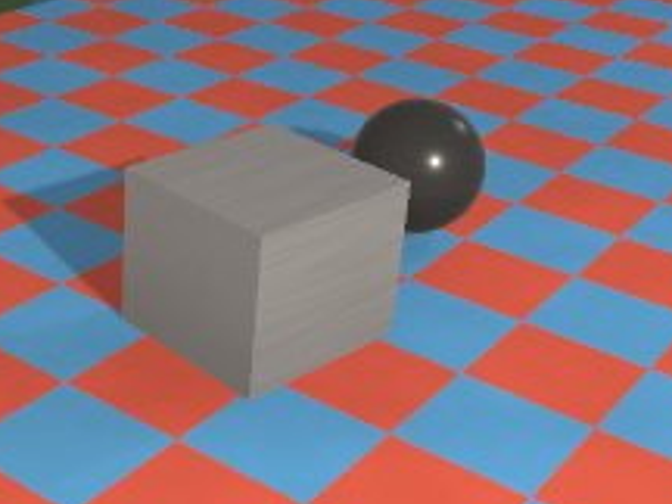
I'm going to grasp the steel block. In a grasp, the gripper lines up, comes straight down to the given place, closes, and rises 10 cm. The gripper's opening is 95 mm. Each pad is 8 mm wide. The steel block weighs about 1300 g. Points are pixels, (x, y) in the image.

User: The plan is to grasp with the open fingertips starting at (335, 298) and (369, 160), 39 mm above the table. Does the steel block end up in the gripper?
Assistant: No
